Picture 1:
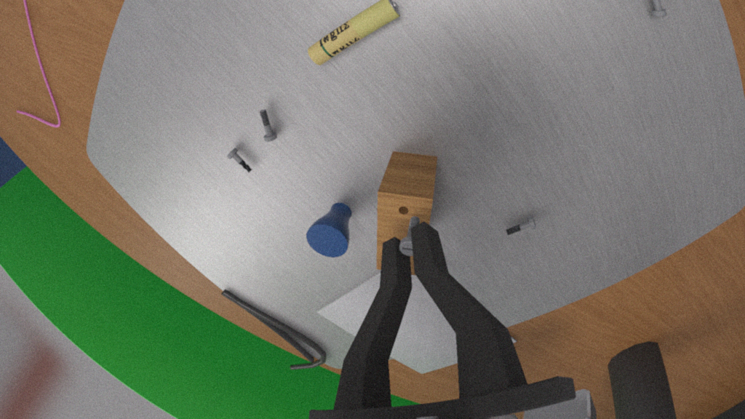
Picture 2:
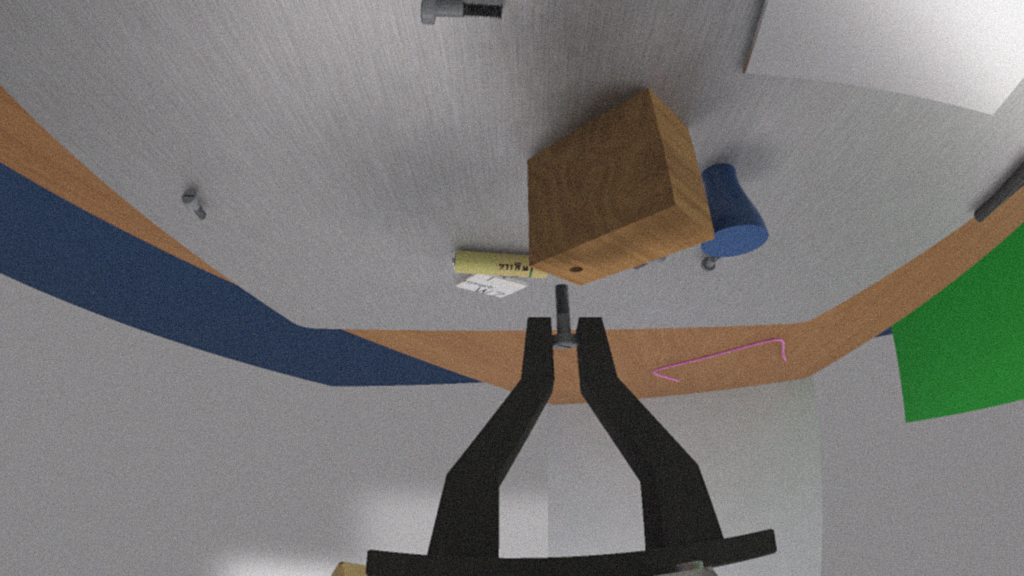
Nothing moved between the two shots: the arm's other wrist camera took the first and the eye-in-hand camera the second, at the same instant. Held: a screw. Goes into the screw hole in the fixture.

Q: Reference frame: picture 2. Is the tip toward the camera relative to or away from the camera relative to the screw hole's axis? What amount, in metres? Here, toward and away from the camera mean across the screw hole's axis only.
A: toward, 0.0037 m

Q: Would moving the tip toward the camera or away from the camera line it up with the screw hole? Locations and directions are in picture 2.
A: away

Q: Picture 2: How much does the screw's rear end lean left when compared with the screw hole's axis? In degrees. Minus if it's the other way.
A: -1

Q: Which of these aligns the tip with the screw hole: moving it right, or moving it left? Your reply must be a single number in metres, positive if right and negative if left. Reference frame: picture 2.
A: 0.0044
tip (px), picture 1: [415, 219]
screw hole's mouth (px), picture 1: [403, 210]
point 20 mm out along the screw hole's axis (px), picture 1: [396, 241]
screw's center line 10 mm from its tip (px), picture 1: [412, 235]
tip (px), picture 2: [561, 286]
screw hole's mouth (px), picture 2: [575, 269]
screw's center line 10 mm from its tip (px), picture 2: [563, 319]
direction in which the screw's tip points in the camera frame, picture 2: [-0.01, -0.93, 0.36]
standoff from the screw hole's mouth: 0.0065 m
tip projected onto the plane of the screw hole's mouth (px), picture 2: [560, 265]
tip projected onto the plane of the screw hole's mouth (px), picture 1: [416, 210]
